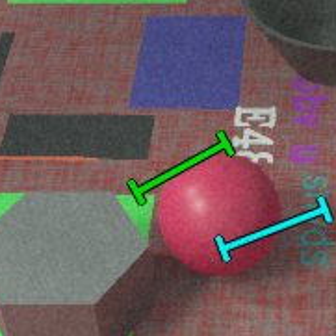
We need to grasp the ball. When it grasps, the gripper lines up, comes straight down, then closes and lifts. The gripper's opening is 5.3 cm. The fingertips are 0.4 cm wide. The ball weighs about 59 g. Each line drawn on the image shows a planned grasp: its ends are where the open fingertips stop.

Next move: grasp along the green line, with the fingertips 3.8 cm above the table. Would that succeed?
No.
